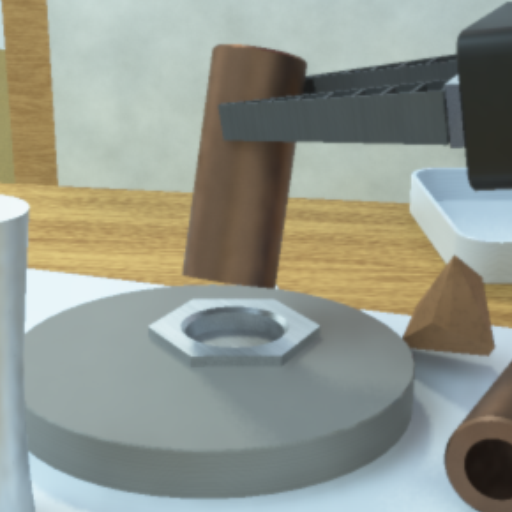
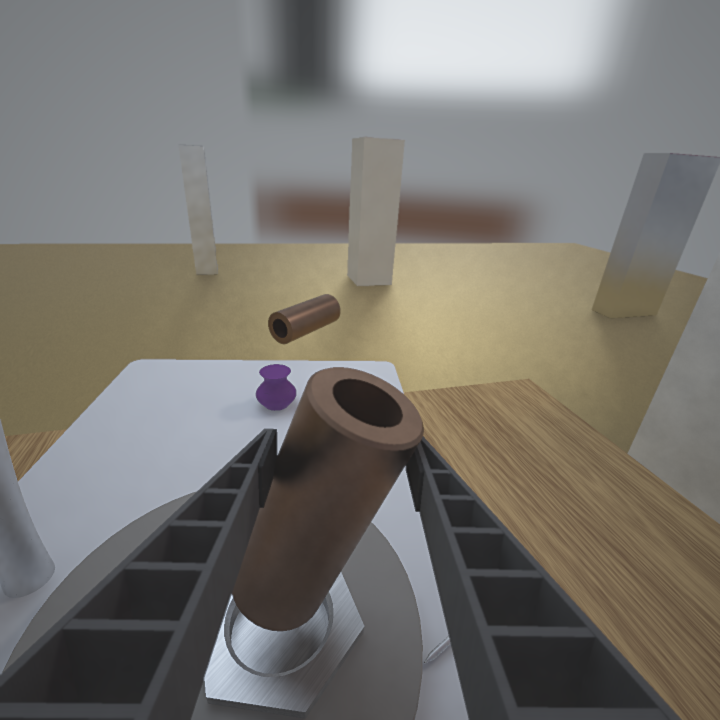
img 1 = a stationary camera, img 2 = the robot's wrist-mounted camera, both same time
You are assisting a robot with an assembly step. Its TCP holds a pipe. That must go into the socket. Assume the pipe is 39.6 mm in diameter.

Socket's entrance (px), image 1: (234, 326)
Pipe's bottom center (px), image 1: (228, 281)
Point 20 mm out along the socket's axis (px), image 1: (234, 282)
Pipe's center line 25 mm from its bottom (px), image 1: (237, 222)
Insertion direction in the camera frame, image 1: [-0.04, 0.91, 0.41]
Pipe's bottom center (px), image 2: (278, 579)
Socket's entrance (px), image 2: (280, 614)
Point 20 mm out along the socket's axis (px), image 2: (278, 585)
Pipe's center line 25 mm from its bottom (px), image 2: (297, 541)
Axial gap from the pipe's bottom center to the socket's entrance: 20.0 mm
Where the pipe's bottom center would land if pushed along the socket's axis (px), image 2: (280, 608)
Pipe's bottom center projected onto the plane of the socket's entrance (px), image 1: (229, 325)
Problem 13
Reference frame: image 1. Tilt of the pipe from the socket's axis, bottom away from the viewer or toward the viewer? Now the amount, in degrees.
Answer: 18° toward
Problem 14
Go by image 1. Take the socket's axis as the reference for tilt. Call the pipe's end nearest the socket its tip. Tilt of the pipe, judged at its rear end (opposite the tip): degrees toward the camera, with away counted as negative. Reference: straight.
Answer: -18°
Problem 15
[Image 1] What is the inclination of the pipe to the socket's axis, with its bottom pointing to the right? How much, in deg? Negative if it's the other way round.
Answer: -8
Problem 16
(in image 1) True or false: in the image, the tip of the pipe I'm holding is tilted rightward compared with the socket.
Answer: False
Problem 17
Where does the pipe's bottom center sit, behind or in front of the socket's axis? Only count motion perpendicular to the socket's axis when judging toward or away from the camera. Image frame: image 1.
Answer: Behind
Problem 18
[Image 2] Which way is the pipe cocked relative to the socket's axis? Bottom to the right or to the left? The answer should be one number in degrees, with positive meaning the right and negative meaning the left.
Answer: -19
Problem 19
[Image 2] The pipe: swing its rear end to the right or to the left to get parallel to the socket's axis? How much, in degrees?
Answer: 19° left
